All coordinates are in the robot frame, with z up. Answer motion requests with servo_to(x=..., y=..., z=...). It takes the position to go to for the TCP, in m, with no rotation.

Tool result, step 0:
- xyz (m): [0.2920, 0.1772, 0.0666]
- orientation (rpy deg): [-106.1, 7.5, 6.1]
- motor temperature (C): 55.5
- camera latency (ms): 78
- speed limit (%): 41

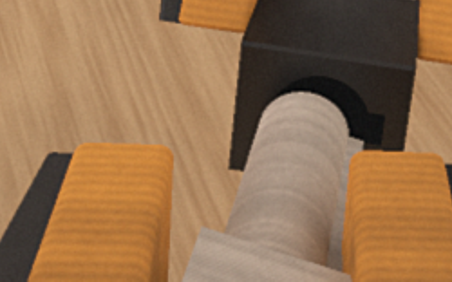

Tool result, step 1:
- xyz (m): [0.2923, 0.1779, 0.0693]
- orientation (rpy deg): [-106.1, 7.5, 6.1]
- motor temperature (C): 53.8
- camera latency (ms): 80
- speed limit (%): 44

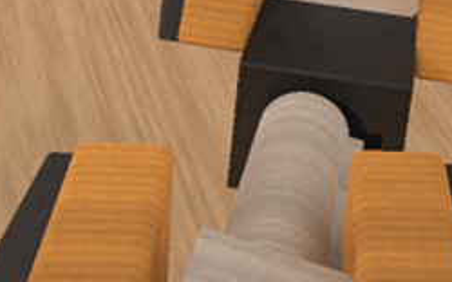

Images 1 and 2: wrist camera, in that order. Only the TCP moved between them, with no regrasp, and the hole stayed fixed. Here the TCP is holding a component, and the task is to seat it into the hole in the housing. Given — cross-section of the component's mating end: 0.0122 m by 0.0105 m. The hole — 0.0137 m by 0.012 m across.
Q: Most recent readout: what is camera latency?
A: 80 ms
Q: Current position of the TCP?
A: [0.2923, 0.1779, 0.0693]
